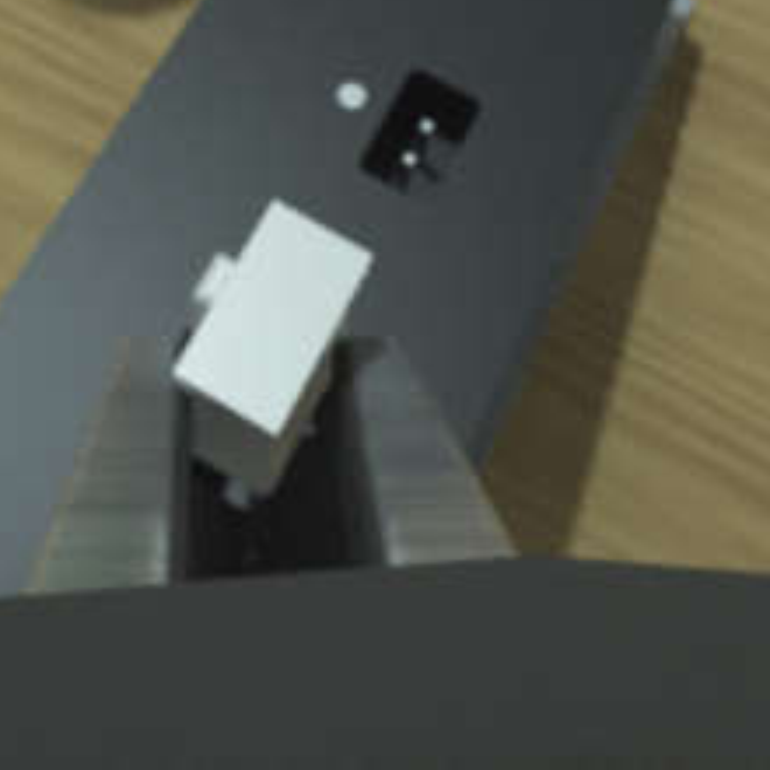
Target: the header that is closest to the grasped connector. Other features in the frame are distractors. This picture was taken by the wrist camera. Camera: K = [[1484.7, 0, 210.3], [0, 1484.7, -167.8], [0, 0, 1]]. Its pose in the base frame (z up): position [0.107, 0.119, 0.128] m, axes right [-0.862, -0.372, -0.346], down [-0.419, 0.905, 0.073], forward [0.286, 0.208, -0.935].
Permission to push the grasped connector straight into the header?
Yes. It's lined up and straight, so push it straight in.
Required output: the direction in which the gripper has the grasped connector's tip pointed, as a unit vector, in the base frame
[0.00, 0.68, -0.73]
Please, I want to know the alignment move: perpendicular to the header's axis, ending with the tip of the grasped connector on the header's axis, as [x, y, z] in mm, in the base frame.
[0.0, 0.1, 0.1]
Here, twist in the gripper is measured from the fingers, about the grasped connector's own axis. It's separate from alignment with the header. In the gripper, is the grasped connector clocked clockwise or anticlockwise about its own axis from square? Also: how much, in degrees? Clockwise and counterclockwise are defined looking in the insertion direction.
clockwise, 31°
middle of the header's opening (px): (260, 430)
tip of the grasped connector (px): (263, 410)
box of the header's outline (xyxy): [184, 344, 333, 522]
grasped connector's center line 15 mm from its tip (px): (271, 345)
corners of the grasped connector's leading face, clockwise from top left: (260, 326), (334, 370), (266, 500), (190, 452)
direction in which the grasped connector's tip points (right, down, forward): [0.00, 0.56, 0.83]
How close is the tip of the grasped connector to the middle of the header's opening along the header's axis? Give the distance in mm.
Can't tell exactly from nearly end-on: about 0 to 11 mm. A side view would help.
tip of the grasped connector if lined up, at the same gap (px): (262, 413)
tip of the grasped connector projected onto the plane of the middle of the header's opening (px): (261, 428)
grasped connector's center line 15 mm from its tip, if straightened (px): (271, 345)
